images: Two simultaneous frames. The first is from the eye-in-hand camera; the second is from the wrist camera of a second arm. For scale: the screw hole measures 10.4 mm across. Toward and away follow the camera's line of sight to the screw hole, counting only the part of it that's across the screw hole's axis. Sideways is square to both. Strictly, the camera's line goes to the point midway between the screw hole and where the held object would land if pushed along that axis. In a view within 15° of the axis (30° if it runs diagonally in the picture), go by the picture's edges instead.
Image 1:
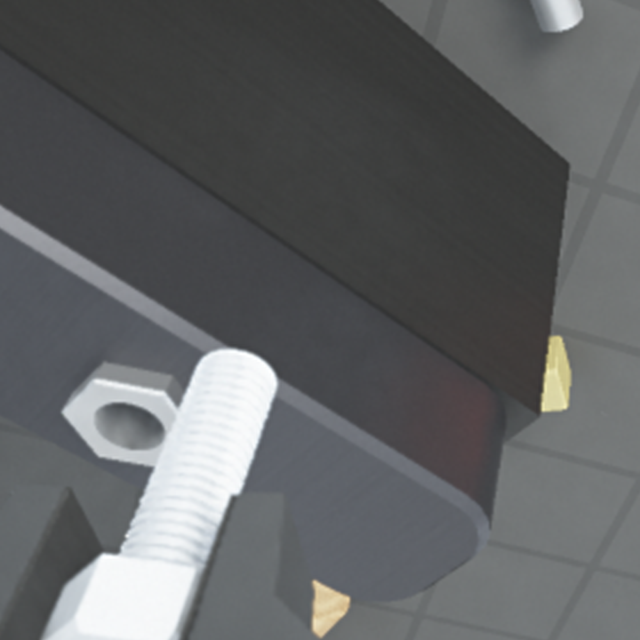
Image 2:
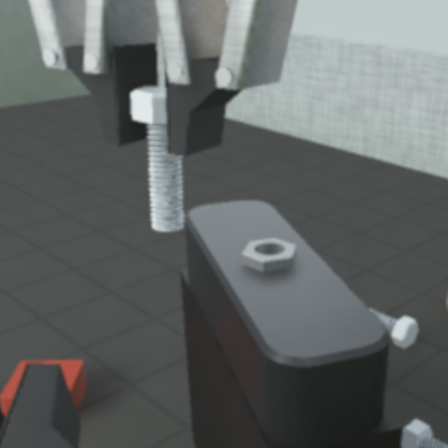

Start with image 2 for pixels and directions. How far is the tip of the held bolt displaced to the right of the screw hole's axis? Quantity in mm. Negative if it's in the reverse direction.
-32.4
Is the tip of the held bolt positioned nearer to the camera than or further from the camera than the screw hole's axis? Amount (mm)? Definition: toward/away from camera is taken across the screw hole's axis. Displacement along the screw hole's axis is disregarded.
nearer, 6.0 mm
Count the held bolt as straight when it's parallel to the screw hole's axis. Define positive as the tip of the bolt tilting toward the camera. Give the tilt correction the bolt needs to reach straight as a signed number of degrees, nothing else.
-3.2
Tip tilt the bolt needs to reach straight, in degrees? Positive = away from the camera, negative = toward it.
+3.2°
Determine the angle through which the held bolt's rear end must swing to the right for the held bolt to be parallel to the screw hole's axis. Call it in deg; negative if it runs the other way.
-2.0
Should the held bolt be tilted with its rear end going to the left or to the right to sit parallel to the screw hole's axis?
left
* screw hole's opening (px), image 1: (129, 427)
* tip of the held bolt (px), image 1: (238, 375)
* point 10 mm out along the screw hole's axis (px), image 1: (104, 476)
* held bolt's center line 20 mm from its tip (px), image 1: (190, 499)
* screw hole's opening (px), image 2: (269, 248)
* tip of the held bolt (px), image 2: (168, 226)
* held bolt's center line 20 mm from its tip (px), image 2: (165, 164)
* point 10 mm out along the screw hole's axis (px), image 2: (269, 221)
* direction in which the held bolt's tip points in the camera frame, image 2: [-0.05, 0.92, 0.38]
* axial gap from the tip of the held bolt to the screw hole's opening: 11.8 mm
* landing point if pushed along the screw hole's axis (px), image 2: (170, 260)
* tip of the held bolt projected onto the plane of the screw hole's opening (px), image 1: (263, 317)
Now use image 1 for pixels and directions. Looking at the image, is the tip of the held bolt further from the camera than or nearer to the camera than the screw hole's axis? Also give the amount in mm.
nearer, 31.4 mm
